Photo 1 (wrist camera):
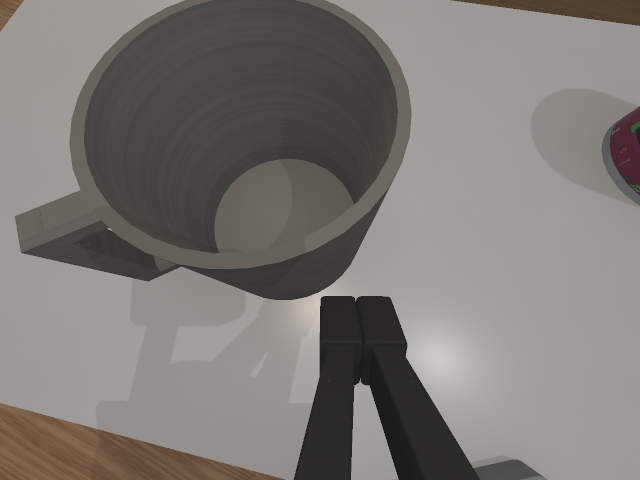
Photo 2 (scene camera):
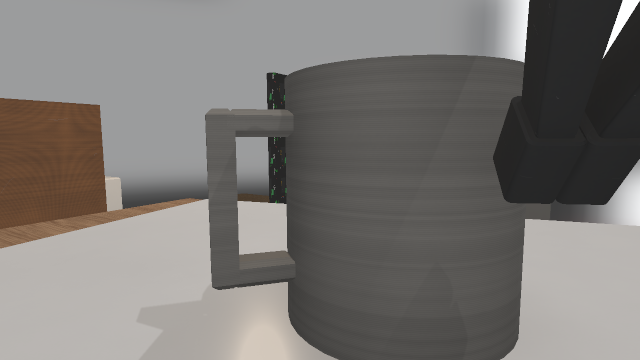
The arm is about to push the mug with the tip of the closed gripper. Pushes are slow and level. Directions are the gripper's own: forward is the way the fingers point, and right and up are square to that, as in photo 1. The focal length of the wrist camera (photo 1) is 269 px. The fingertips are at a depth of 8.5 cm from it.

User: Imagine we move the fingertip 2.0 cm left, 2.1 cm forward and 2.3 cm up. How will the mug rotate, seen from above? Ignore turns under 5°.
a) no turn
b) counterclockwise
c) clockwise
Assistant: a
